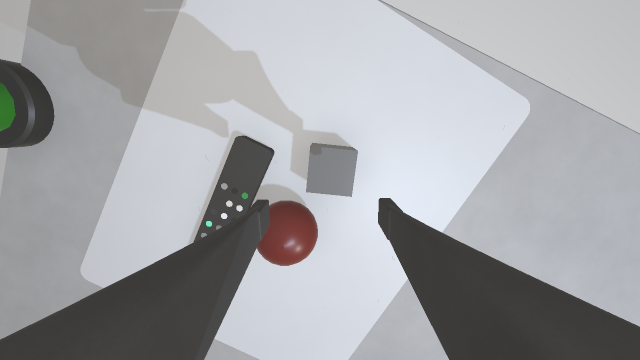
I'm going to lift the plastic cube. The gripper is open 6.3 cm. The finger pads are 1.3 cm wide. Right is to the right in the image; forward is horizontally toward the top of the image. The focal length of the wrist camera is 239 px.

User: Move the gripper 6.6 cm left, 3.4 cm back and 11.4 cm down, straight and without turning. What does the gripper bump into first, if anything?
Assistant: The ball

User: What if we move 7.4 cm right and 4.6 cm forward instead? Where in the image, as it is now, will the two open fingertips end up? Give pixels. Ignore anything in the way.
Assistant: (402, 132) and (520, 130)

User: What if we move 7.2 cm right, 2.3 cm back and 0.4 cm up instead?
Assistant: (392, 252) and (501, 251)
